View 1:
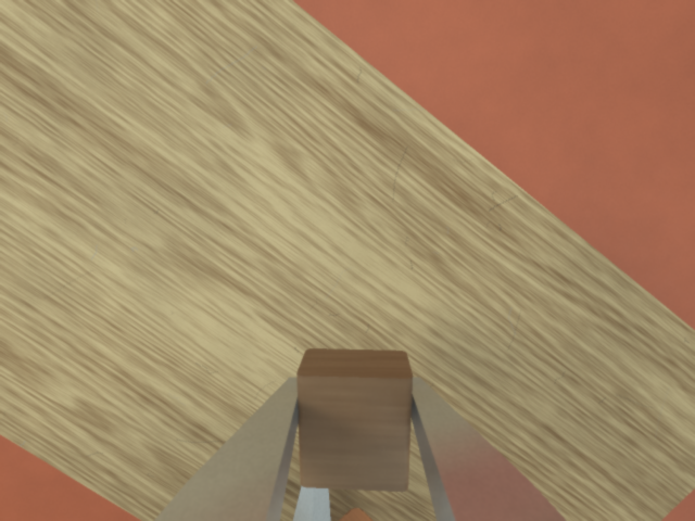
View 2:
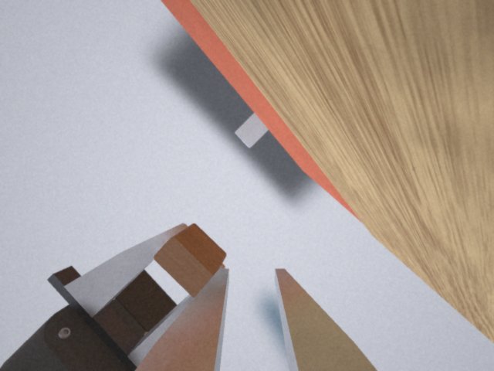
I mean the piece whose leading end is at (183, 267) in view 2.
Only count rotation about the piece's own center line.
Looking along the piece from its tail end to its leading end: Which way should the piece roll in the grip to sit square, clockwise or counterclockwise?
counterclockwise

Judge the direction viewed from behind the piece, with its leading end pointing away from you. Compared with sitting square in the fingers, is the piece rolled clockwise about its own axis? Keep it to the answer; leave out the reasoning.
yes

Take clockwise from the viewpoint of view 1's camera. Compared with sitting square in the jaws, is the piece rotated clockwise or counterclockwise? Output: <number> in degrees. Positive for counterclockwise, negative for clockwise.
-3

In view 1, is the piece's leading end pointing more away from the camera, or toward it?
away

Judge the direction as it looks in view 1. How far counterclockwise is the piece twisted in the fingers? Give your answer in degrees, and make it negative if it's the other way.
-3
